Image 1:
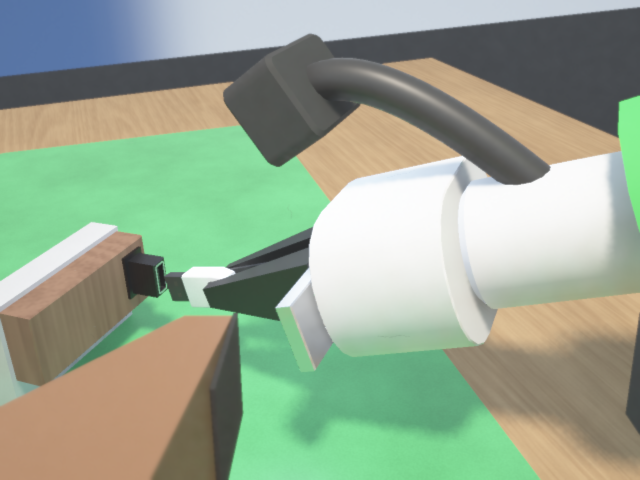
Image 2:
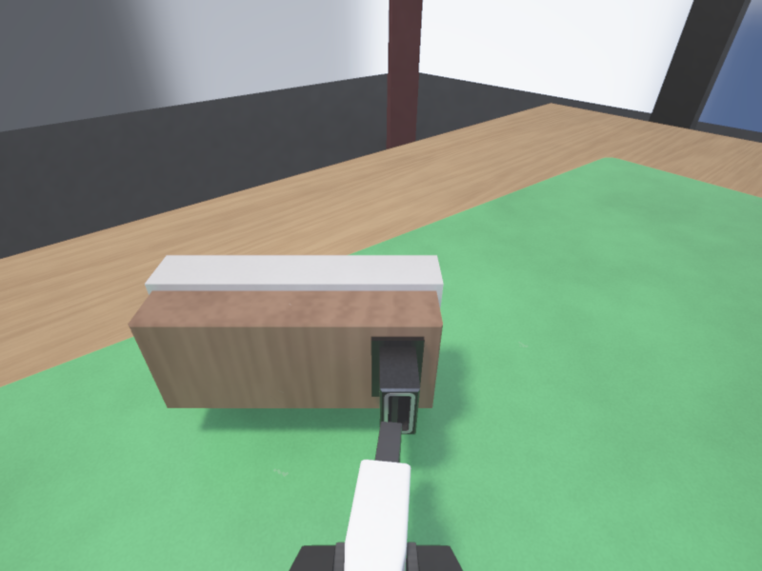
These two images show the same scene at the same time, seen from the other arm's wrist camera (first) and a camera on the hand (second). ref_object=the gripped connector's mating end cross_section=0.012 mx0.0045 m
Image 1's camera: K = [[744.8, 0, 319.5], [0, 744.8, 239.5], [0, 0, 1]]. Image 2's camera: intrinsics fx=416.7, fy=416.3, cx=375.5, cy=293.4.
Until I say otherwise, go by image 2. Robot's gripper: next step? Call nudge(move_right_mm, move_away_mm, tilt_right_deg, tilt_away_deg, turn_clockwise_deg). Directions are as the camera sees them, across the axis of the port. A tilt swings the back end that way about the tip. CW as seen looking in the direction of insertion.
nudge(2.1, -2.3, 6, 13, 0)
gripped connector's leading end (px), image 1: x=171, y=286
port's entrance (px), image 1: x=161, y=277
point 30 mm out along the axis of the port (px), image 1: x=222, y=288
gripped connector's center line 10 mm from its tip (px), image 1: x=188, y=286
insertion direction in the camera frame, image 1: [-0.93, -0.13, 0.34]
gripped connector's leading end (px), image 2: x=390, y=443
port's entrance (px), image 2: x=398, y=414
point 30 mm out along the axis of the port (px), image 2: x=407, y=565
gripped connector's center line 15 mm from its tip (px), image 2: x=383, y=503
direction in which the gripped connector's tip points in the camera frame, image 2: [0.12, -0.40, 0.91]
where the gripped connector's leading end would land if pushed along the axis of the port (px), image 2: x=389, y=420
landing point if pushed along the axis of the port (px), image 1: x=159, y=284
